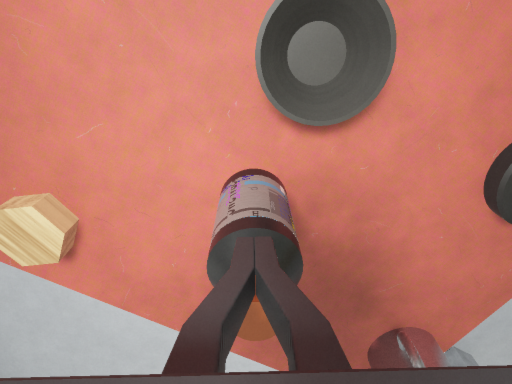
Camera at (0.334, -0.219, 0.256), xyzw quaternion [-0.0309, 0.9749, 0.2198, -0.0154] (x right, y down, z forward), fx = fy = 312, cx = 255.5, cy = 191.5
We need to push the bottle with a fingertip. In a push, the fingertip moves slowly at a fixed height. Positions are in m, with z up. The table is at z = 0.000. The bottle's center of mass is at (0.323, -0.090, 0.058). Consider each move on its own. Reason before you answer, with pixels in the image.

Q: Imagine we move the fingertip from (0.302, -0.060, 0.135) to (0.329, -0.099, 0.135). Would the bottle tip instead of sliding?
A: Center of mass: (254, 234)
Path: (288, 354) to (245, 301)
The push is 0.135 m up, and the edge of the base is 0.031 m past the center of mass.
Tipping takes table friction over about 0.2, and most tables have more.
Answer: Yes

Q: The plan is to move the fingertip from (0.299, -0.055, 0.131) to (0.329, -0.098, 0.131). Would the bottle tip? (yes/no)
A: Center of mass: (254, 234)
Path: (291, 354) to (244, 298)
The push is 0.131 m up, and the edge of the base is 0.031 m past the center of mass.
Tipping takes table friction over about 0.2, and most tables have more.
Answer: yes
